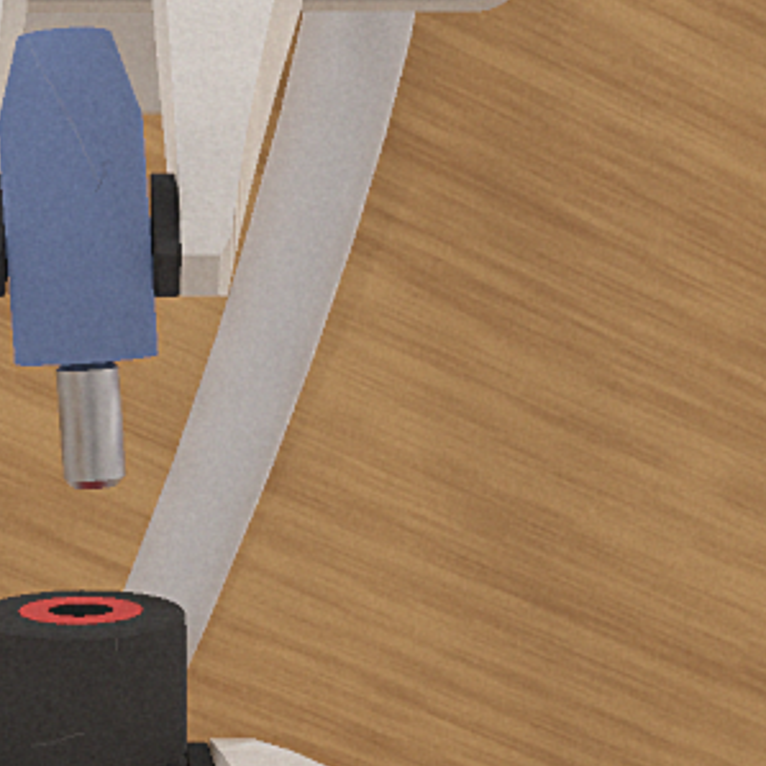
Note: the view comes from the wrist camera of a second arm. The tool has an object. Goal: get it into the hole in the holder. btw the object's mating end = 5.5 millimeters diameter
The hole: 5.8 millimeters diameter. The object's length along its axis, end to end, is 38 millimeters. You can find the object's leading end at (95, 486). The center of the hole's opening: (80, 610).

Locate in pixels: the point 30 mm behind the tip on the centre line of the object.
(71, 136)
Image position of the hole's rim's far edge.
(80, 603)
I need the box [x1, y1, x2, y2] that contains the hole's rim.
[47, 603, 113, 617]
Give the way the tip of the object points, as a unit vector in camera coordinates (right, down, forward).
[0.07, 0.99, 0.07]
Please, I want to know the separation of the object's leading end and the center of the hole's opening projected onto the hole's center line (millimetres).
11 mm
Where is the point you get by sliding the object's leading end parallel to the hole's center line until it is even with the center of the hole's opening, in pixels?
(96, 611)
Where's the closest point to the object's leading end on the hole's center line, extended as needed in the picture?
(79, 485)
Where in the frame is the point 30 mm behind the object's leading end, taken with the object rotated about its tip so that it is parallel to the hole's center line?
(91, 135)
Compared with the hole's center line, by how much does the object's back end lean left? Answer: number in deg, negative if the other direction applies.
3.3
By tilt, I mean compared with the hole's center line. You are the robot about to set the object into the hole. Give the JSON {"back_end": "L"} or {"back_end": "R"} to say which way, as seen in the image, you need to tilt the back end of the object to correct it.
{"back_end": "R"}
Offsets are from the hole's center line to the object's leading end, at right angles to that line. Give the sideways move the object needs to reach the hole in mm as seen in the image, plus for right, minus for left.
-1 mm
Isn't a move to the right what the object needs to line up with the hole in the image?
No
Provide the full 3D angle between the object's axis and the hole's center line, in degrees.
3.3°
